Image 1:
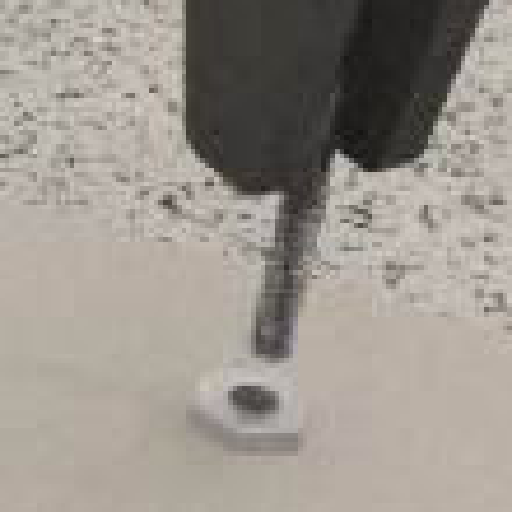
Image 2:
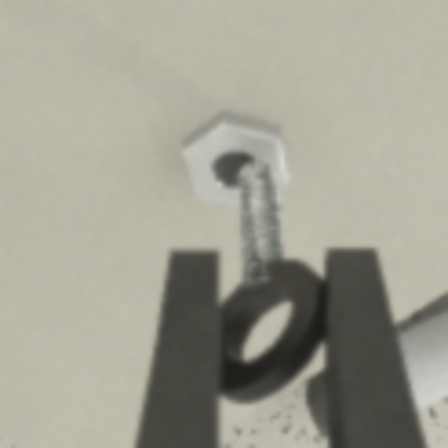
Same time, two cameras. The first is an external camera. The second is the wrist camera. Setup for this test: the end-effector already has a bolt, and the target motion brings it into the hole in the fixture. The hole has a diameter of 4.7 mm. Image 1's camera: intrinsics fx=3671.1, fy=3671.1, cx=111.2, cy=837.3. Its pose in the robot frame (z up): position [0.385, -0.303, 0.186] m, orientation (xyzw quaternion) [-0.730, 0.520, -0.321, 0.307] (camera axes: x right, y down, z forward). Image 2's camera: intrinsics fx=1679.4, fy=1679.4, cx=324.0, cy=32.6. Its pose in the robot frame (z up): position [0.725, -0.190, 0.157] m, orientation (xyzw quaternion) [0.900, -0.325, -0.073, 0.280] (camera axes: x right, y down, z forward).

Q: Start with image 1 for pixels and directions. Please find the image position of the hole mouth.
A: (253, 397)

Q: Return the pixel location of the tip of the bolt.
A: (269, 351)

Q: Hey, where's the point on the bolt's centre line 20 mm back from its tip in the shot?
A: (316, 145)

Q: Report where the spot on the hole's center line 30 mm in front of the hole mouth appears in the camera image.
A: (317, 82)

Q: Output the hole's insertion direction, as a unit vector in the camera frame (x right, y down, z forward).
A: [-0.15, 0.78, 0.61]

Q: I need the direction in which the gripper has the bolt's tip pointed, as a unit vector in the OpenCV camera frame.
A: [-0.17, 0.77, 0.61]

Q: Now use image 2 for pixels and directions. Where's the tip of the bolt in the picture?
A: (259, 175)

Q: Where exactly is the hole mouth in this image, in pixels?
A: (235, 170)

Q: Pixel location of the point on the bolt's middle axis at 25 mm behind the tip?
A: (268, 362)

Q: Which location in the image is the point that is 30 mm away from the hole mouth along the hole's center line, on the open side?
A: (237, 390)

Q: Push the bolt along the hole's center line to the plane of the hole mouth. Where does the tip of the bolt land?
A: (258, 155)

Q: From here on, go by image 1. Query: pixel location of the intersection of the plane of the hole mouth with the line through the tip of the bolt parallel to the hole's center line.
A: (262, 382)

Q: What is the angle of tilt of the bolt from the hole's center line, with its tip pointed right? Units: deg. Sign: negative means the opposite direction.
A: -1

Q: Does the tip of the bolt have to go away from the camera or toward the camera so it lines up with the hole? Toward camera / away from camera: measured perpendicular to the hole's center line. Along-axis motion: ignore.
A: toward

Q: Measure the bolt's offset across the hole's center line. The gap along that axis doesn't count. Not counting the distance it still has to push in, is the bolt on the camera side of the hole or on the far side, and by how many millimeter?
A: On the far side, 2.9 mm.

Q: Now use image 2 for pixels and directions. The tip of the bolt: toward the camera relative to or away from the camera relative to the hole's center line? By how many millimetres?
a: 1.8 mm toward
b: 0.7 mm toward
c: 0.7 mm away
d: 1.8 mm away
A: a

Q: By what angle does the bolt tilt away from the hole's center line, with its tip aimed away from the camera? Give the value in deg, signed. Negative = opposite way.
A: -1

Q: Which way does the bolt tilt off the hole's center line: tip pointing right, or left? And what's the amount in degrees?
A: left, 1 degree
